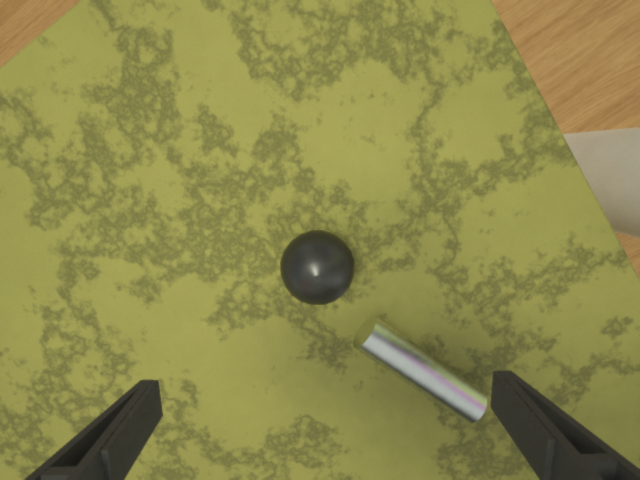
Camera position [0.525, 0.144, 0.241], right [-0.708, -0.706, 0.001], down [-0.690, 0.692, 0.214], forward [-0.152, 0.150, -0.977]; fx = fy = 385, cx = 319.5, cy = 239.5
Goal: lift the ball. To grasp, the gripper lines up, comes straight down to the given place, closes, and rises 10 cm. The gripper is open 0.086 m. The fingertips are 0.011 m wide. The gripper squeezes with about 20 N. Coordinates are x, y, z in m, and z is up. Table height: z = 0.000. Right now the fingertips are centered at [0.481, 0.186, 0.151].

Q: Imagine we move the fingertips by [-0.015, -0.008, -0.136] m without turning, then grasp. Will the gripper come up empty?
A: No

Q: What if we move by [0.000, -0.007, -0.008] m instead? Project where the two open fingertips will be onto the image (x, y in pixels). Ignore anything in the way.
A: [189, 363] and [499, 355]

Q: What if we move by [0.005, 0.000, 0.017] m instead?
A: [109, 430] and [509, 420]
